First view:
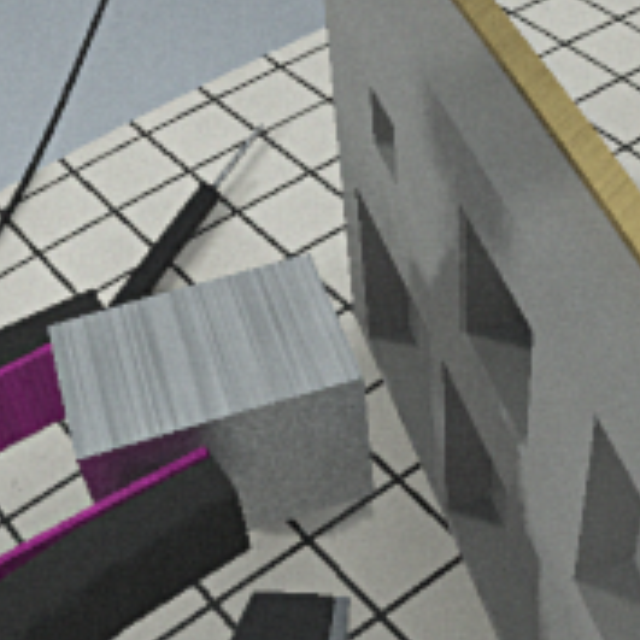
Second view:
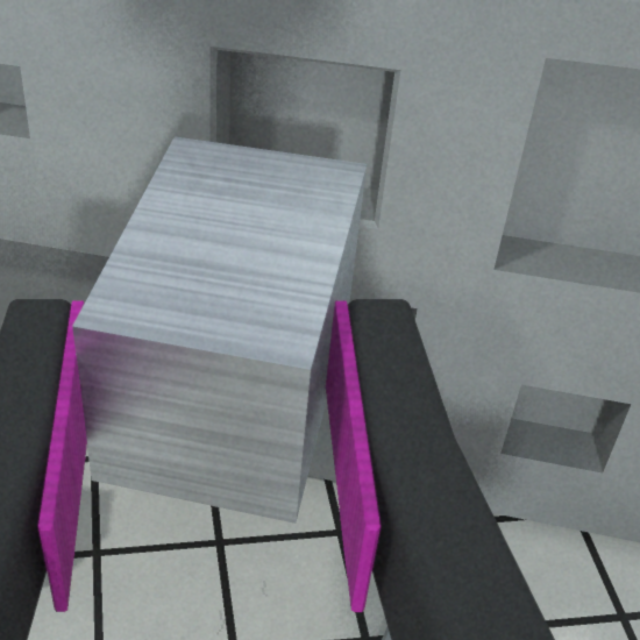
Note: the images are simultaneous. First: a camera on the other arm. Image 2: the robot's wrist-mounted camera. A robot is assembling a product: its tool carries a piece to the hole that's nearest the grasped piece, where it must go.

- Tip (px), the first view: (342, 374)
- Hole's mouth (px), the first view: (492, 333)
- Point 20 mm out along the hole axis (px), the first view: (382, 363)
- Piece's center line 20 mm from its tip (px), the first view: (228, 406)
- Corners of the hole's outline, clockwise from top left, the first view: (460, 210), (530, 332), (523, 454), (461, 334)
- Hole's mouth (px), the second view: (297, 141)
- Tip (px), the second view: (265, 229)
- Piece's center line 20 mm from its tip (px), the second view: (236, 307)
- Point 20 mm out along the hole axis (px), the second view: (274, 204)
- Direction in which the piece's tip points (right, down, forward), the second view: [0.26, -0.67, 0.70]
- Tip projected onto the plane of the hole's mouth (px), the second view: (297, 141)
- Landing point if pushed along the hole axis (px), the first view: (492, 333)
